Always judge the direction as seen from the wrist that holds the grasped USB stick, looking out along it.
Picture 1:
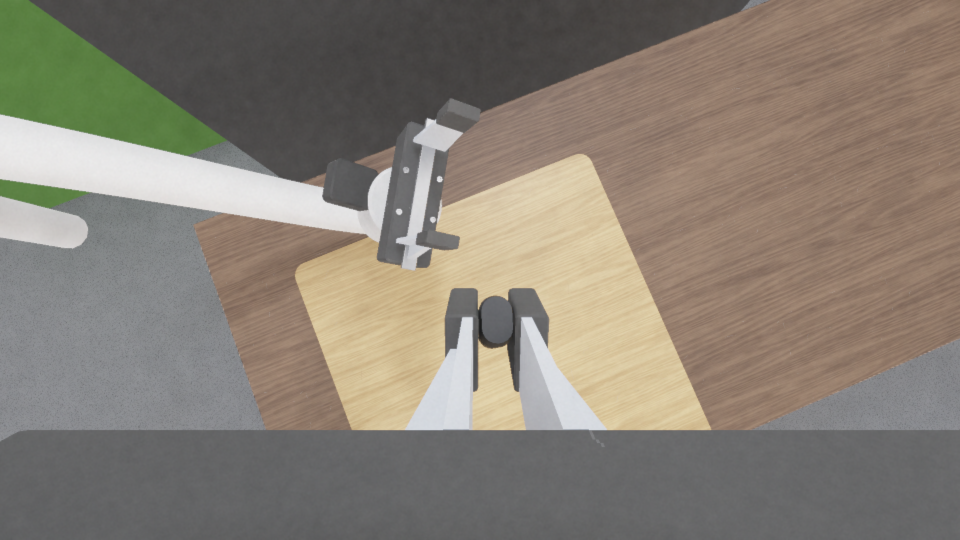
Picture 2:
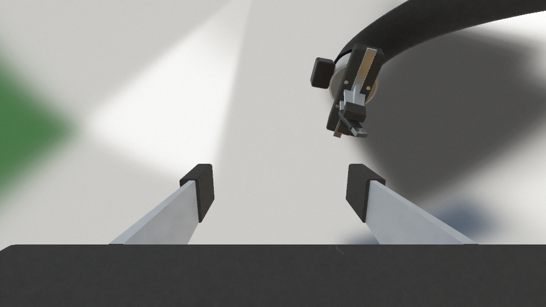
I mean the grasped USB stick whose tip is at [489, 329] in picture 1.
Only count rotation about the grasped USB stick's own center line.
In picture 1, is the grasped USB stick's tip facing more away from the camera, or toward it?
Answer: Away
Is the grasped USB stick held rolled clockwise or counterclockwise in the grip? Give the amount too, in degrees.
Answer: Counterclockwise, 2°
